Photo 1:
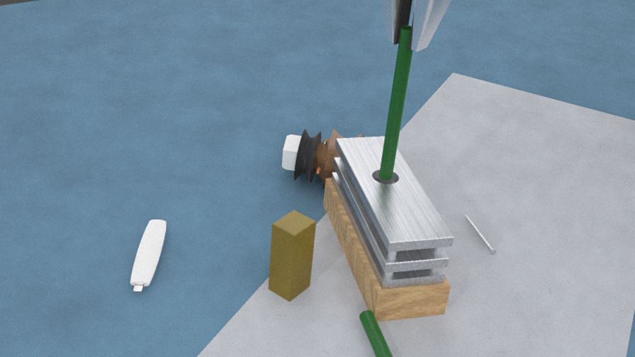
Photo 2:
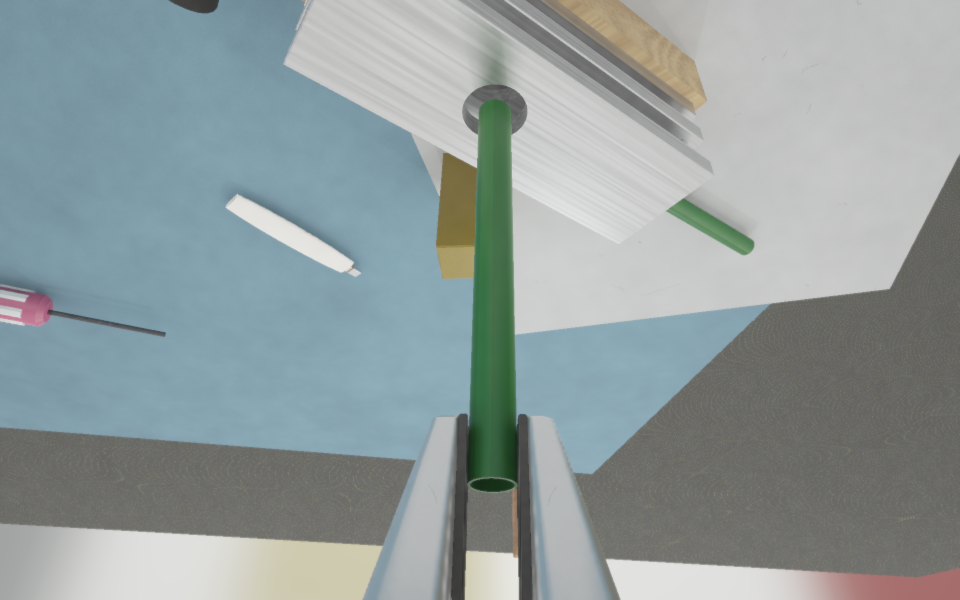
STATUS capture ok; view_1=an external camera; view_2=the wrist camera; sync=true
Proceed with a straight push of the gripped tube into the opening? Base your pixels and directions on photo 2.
Yes. It's lined up and straight, so guide it straight in.
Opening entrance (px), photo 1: x=385, y=176
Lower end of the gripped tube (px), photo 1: x=385, y=176
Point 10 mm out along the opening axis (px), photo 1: x=387, y=164
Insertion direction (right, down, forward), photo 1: [-0.08, 0.84, 0.54]
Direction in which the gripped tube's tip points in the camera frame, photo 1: [-0.08, 0.84, 0.54]
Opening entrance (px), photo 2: x=494, y=112
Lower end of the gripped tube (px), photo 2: x=494, y=113
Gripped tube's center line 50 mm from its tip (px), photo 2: x=493, y=247
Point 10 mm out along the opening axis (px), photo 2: x=494, y=135
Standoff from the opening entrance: 0.2 mm
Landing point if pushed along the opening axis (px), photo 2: x=494, y=112
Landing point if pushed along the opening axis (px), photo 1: x=385, y=176
